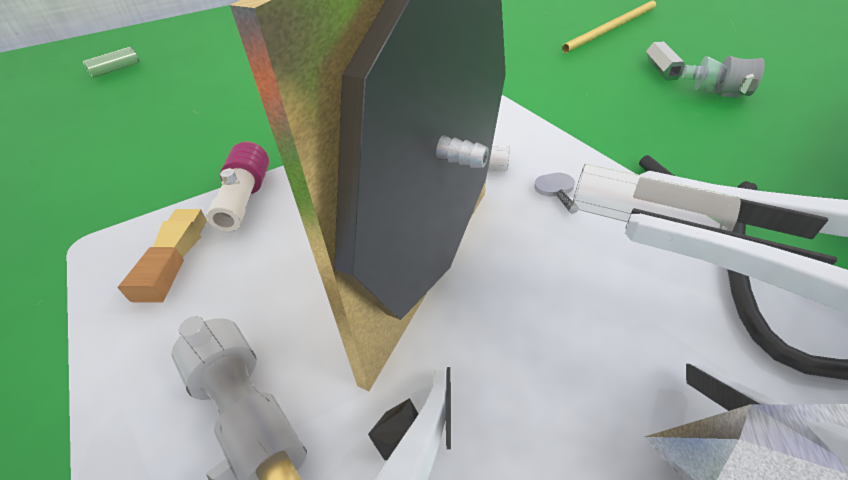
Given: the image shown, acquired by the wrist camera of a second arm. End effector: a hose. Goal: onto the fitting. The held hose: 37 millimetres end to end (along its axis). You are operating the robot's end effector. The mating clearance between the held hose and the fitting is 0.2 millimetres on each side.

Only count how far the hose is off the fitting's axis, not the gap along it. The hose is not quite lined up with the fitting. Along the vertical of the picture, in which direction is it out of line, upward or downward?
Downward
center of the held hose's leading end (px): (578, 186)
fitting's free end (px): (485, 157)
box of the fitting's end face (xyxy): [481, 147, 488, 167]
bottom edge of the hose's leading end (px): (571, 208)
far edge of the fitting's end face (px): (487, 158)
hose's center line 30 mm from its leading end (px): (697, 214)
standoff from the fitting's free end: 28 mm
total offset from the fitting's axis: 3 mm
